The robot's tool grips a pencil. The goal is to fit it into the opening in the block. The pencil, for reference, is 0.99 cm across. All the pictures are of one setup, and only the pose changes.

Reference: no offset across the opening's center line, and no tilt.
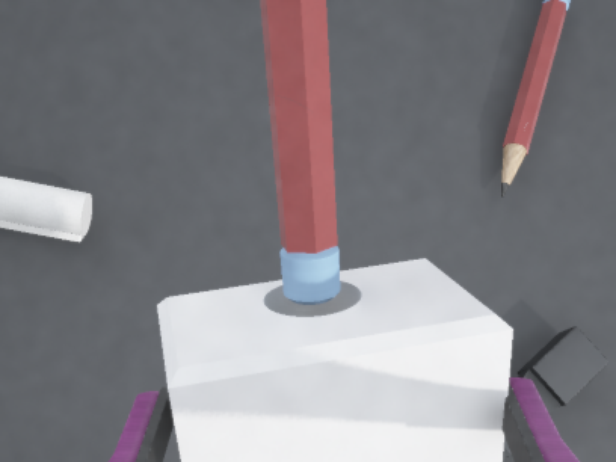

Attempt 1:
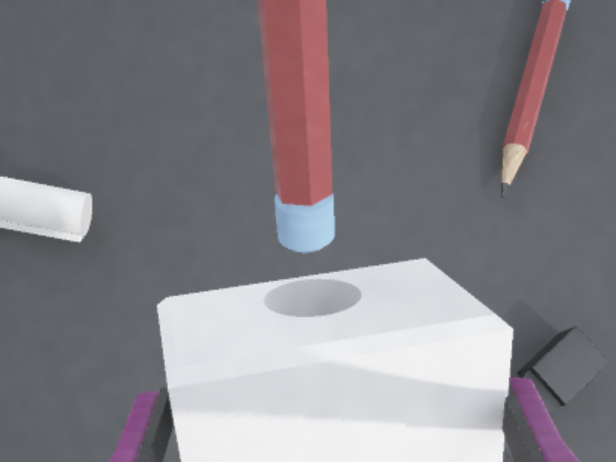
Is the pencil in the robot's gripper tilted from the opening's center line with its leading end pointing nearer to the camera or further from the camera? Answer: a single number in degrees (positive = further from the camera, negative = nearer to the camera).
15
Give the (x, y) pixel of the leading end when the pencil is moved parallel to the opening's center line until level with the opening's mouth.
[309, 286]
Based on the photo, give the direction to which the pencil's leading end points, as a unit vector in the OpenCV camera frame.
[0.07, 0.74, 0.67]

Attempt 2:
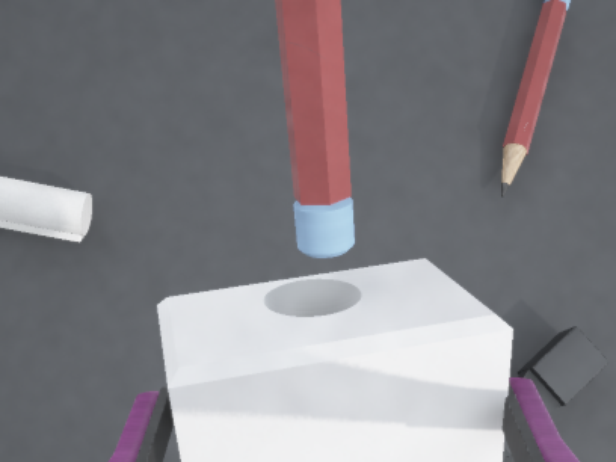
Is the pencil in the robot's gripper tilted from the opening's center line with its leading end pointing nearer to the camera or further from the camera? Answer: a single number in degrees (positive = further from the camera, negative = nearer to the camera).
3
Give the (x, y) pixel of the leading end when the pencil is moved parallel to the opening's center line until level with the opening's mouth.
[328, 288]
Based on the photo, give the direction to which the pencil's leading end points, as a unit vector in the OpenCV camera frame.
[0.10, 0.86, 0.50]

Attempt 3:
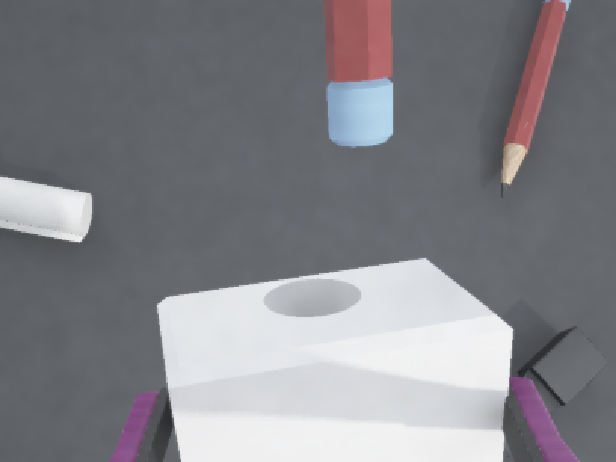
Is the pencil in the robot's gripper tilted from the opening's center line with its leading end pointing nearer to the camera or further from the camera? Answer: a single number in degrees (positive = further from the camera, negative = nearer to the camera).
0
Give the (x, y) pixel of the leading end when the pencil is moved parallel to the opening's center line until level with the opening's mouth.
[365, 293]
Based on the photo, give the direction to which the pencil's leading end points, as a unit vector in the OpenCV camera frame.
[0.07, 0.88, 0.46]

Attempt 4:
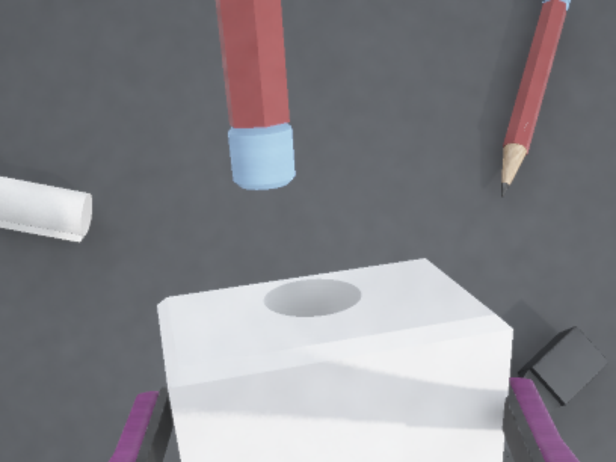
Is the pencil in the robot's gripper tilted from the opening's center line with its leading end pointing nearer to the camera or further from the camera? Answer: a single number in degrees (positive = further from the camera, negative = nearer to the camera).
0
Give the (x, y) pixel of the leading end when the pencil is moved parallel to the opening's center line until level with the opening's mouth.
[275, 300]
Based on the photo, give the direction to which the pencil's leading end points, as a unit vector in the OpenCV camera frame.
[0.07, 0.88, 0.46]

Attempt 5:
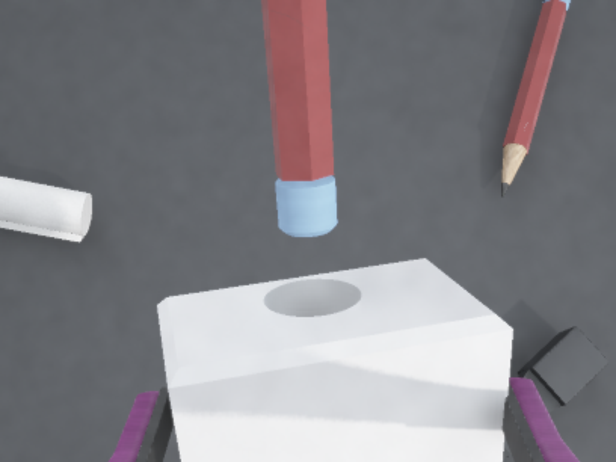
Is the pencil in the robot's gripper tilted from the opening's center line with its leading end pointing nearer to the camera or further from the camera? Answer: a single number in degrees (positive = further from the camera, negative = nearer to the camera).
0
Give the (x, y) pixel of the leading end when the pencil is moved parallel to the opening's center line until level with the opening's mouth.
[312, 291]
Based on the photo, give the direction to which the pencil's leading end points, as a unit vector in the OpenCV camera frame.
[0.07, 0.88, 0.46]

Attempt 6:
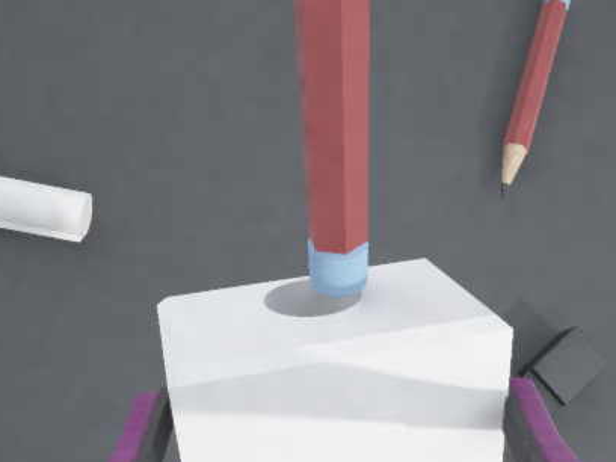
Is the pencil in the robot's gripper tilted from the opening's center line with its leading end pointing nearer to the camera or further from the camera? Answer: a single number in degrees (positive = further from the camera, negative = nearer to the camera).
17
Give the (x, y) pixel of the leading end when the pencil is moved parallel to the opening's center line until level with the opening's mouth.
[339, 295]
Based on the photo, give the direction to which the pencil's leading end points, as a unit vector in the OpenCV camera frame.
[0.07, 0.71, 0.70]

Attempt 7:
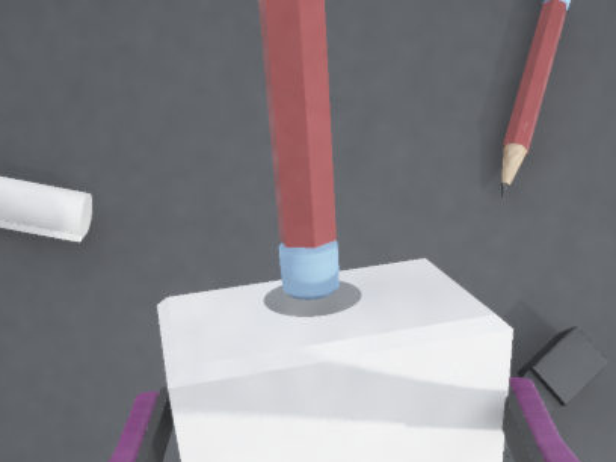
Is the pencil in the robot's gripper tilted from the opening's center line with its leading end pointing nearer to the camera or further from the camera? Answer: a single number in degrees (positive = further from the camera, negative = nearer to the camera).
0
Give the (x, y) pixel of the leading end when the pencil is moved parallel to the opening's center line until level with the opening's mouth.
[311, 296]
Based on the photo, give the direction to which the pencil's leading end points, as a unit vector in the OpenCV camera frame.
[0.08, 0.88, 0.46]
